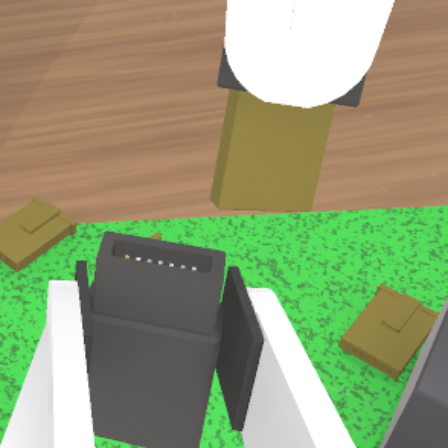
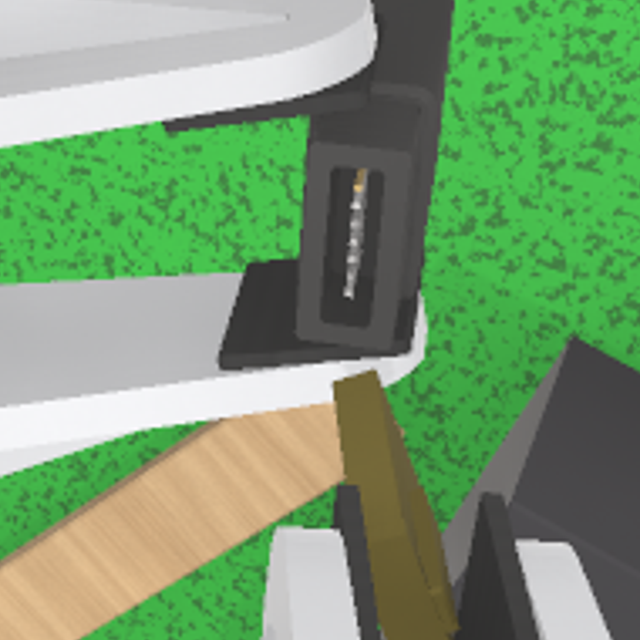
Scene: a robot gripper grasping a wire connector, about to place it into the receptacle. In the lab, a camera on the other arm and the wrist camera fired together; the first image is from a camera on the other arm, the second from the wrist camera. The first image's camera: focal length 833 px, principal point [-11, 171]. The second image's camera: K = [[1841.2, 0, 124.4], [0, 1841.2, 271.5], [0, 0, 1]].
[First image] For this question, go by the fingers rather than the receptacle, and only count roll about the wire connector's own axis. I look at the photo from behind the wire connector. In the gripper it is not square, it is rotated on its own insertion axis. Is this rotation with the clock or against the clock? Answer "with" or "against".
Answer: against
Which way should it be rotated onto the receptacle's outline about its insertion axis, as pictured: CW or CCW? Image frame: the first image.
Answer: CW
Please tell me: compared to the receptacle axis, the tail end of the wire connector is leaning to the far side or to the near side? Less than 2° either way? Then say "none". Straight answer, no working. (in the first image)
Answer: far side
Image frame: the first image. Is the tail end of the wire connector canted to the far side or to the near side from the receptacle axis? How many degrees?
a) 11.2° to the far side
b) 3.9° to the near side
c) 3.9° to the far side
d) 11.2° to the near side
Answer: a
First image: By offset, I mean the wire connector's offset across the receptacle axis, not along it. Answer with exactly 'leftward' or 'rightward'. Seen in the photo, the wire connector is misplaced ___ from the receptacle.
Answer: rightward
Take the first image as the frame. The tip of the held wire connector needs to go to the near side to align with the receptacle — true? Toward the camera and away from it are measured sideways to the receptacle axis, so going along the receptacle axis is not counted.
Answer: yes
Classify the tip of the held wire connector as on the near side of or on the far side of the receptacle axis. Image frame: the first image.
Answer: far side
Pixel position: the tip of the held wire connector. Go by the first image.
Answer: [259, 206]
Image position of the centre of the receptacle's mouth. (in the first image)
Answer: [161, 255]
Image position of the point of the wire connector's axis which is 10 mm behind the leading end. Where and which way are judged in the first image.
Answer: [270, 152]
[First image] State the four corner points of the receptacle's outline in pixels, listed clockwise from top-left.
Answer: [114, 239], [212, 256], [210, 273], [110, 255]
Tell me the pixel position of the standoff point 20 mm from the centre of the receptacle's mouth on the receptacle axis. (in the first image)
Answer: [175, 159]
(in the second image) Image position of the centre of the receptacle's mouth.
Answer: [351, 248]
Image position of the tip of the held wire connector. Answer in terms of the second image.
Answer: [379, 442]
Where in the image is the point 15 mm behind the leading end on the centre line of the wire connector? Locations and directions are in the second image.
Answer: [395, 537]
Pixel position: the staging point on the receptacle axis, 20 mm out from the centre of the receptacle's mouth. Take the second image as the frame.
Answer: [326, 352]
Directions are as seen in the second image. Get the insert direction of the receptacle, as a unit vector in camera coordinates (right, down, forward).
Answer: [0.22, -0.48, 0.85]
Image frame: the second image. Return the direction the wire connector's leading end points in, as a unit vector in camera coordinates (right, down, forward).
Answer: [0.02, -0.50, 0.87]
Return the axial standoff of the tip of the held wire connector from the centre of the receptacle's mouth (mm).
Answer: 10.4
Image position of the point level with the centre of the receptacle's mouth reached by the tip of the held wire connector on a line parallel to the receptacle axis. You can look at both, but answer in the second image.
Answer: [389, 385]
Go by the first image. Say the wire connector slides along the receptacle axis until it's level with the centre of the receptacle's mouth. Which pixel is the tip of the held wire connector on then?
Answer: [249, 254]
